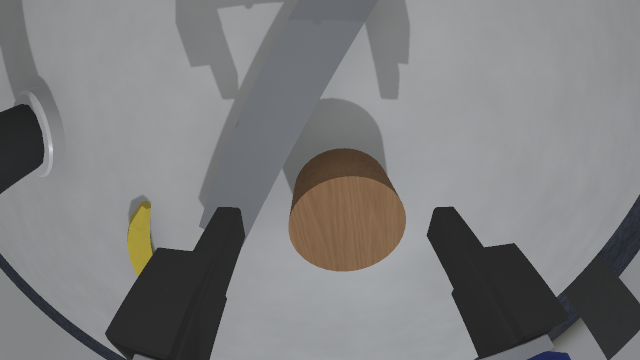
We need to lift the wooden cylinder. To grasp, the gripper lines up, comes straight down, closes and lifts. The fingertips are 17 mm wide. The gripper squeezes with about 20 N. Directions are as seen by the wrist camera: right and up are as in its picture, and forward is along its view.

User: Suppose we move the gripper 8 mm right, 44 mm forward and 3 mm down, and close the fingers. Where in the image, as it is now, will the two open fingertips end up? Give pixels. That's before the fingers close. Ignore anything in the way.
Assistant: [277, 215] and [413, 214]

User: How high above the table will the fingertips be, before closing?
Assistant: 30 mm

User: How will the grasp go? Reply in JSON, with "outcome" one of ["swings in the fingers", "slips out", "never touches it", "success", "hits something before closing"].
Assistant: {"outcome": "success"}
